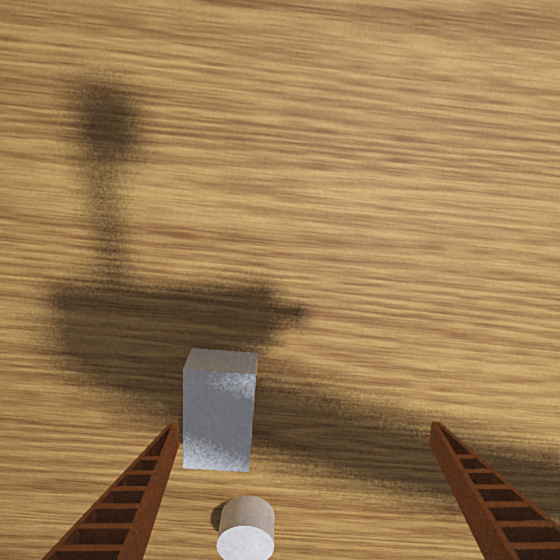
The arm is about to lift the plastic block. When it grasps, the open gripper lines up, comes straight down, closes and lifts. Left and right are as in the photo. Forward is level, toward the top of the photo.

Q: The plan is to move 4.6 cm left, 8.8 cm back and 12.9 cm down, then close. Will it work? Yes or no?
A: Yes

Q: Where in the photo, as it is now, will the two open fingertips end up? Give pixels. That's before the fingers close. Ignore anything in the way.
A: (171, 408) and (301, 407)

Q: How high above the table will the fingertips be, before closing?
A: 1.6 cm

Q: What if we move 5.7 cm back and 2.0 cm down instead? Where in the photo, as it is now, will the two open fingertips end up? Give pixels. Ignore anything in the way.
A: (197, 494) and (401, 493)

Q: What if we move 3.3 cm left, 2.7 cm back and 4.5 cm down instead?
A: (144, 415) and (335, 414)

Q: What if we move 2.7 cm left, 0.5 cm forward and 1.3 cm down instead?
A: (124, 404) and (361, 403)

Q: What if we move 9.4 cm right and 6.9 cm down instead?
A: (363, 350) and (542, 349)

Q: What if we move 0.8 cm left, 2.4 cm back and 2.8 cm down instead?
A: (180, 431) and (387, 430)

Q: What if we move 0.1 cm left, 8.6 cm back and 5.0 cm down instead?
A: (209, 487) and (380, 486)

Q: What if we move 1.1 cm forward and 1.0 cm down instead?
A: (182, 397) and (424, 396)
